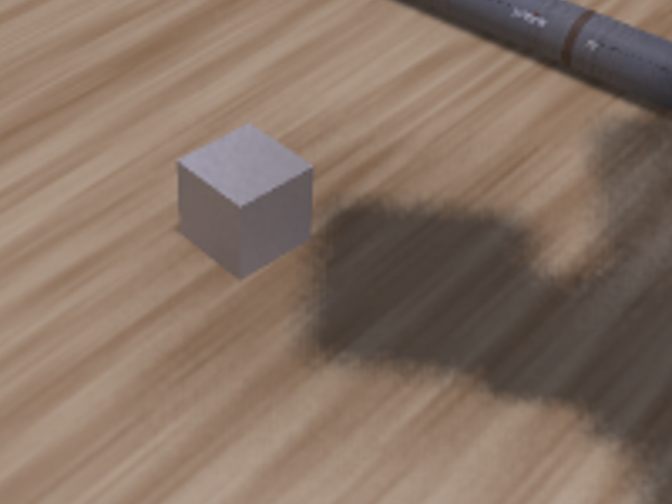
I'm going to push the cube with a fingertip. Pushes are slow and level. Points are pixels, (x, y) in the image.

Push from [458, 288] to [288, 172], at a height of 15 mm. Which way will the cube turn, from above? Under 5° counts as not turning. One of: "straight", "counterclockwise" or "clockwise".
counterclockwise

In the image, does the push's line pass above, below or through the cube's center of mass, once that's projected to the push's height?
Above it

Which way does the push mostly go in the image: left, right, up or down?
left
